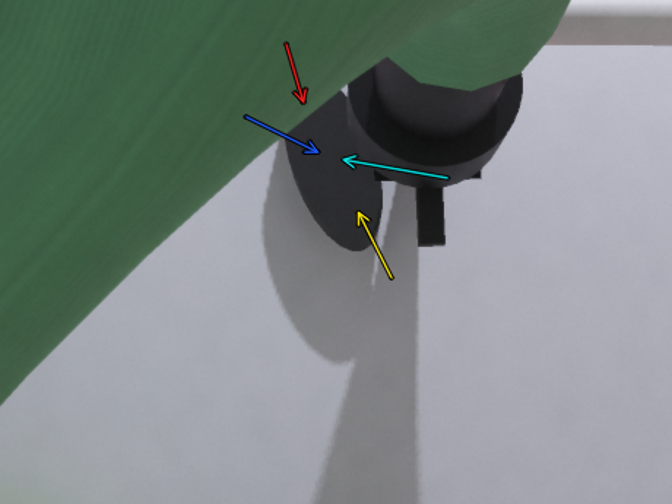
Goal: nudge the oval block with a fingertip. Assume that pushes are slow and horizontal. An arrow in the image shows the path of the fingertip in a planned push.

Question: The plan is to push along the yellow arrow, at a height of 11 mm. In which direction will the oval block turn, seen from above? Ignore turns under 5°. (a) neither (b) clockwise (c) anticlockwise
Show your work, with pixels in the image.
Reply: The push goes from [391, 278] to [358, 212].
In the image, it goes mostly up.
The center of mass is at [331, 160].
The push's line passes through the center of mass.
Pushing up, through the center of mass, slides it with almost no turn.
Answer: a
